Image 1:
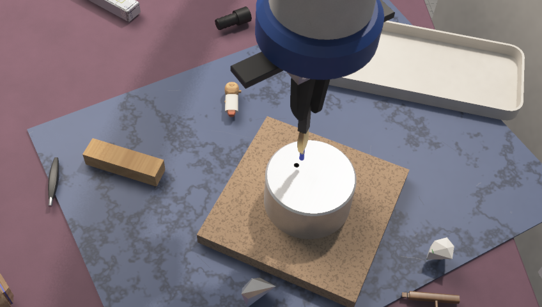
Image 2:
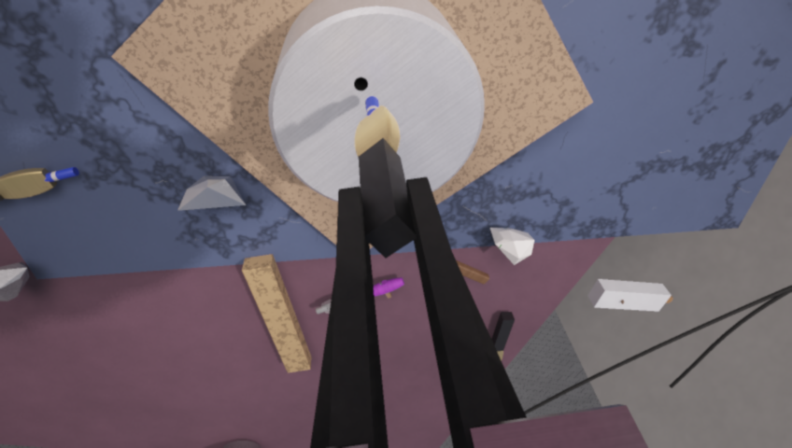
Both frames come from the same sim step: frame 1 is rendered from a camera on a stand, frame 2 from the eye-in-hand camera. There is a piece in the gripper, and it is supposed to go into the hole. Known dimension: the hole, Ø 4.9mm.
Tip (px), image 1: (301, 158)
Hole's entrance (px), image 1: (296, 165)
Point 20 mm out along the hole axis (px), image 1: (298, 151)
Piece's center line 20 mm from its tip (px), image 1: (302, 143)
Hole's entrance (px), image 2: (361, 84)
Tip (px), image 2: (371, 102)
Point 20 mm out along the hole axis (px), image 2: (363, 108)
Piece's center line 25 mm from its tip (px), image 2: (376, 134)
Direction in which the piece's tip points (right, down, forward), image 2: [-0.09, -0.57, 0.81]
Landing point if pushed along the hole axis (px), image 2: (370, 90)
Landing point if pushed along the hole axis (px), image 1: (300, 165)
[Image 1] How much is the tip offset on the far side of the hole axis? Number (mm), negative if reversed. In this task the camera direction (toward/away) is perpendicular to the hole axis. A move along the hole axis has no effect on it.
0.0
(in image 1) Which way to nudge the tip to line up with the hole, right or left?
Left
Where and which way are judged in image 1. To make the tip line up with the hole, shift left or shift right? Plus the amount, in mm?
3.8 mm left
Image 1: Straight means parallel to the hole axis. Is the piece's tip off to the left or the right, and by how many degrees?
The right, 2°
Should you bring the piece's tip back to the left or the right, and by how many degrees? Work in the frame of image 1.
The left, 2°
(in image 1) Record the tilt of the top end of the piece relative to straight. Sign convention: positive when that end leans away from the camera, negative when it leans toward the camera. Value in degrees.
2°
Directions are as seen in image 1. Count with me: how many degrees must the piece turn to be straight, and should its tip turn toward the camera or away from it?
2 degrees, away from the camera.
